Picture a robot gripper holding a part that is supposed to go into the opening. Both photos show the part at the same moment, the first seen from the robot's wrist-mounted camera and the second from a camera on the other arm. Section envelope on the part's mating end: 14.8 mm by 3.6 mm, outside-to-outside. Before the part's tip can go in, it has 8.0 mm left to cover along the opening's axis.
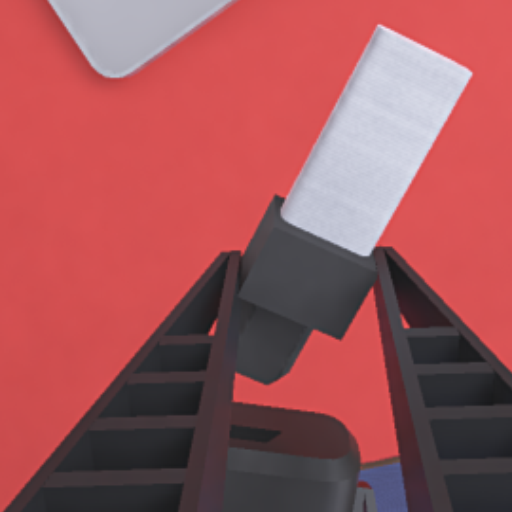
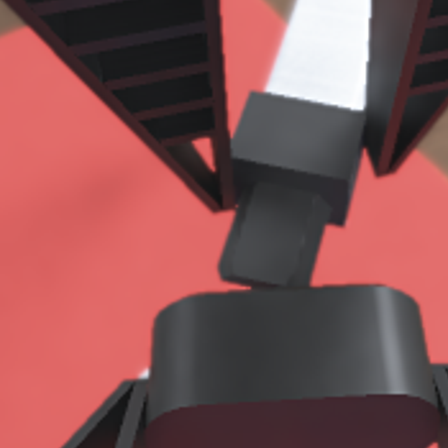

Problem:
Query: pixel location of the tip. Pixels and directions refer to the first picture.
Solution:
[248, 372]

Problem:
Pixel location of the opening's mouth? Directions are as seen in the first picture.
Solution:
[239, 432]

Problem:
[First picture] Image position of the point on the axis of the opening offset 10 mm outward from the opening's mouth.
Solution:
[248, 379]

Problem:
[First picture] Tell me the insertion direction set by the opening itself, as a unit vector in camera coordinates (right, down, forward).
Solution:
[-0.16, 0.98, 0.10]

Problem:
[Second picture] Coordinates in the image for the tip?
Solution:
[258, 285]

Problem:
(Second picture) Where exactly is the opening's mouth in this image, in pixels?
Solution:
[257, 307]

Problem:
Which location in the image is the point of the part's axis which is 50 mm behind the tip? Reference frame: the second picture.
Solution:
[331, 47]

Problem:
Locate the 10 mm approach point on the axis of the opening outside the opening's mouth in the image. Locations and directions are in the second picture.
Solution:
[255, 250]

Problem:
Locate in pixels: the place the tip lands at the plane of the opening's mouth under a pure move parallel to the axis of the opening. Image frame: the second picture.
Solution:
[259, 331]

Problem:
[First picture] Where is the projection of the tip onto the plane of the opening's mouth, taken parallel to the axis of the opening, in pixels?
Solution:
[241, 413]

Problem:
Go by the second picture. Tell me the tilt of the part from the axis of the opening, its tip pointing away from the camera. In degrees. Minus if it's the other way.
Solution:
8

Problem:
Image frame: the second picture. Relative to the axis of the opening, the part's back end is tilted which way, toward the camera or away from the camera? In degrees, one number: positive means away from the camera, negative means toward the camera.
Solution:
-8

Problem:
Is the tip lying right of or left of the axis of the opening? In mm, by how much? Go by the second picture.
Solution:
0 mm

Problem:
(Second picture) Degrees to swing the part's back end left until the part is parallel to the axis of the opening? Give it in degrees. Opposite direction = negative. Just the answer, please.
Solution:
17

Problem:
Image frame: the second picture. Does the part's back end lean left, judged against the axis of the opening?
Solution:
no

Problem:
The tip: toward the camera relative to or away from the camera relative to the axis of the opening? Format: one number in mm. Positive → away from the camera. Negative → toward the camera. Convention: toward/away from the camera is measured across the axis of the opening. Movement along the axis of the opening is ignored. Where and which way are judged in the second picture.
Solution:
6
